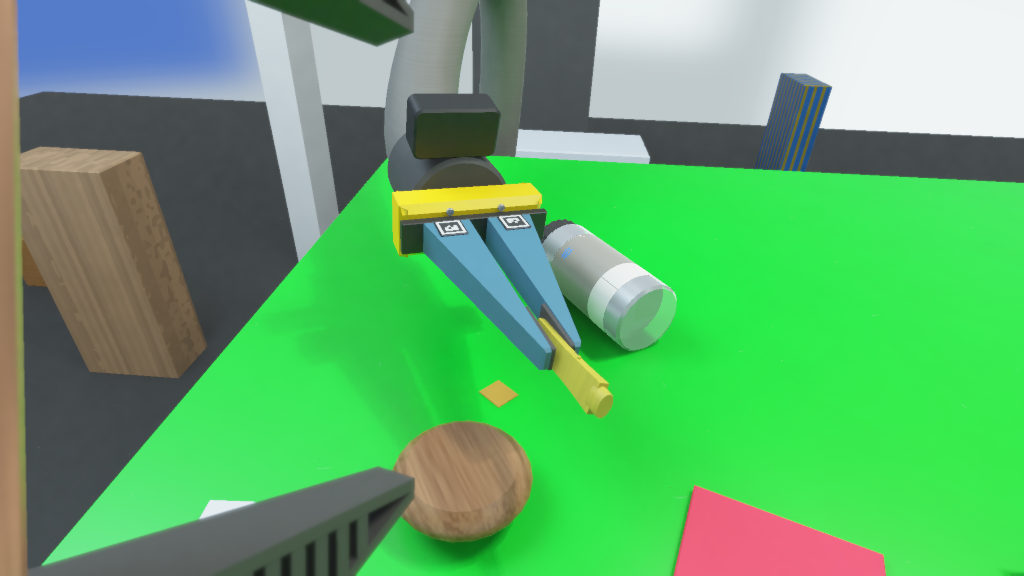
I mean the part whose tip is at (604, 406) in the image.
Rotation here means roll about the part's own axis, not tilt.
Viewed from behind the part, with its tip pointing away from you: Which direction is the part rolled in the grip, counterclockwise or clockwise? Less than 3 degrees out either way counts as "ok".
counterclockwise
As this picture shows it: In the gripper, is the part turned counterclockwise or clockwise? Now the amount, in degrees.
19 degrees clockwise
